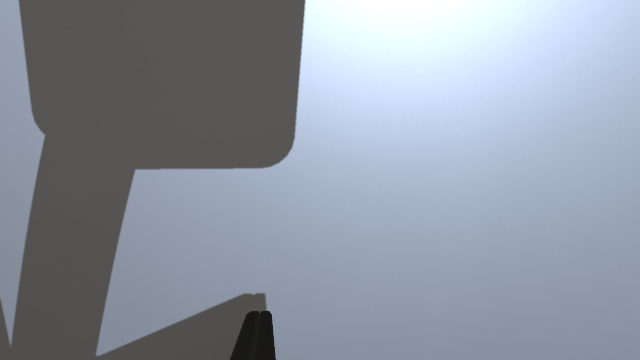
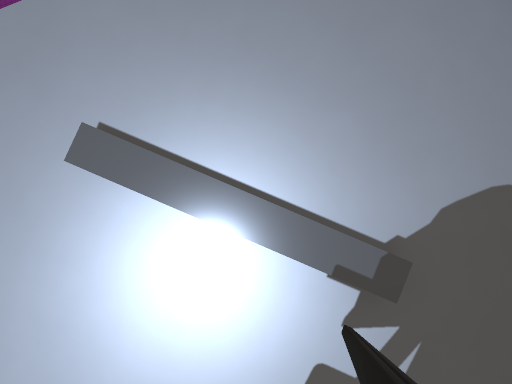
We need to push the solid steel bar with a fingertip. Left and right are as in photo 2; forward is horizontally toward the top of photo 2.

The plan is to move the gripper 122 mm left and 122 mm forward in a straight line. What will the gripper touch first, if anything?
The solid steel bar
